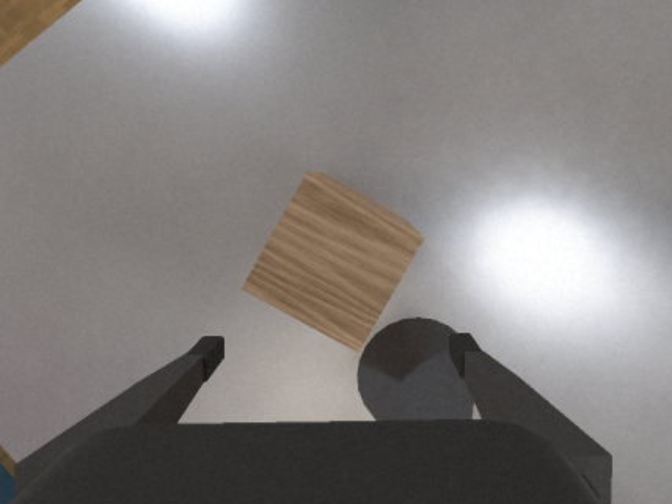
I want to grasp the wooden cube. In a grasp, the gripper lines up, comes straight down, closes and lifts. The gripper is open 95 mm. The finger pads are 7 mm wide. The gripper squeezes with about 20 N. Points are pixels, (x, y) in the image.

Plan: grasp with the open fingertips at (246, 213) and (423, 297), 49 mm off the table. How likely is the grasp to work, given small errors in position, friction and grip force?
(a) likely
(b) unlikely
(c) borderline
a
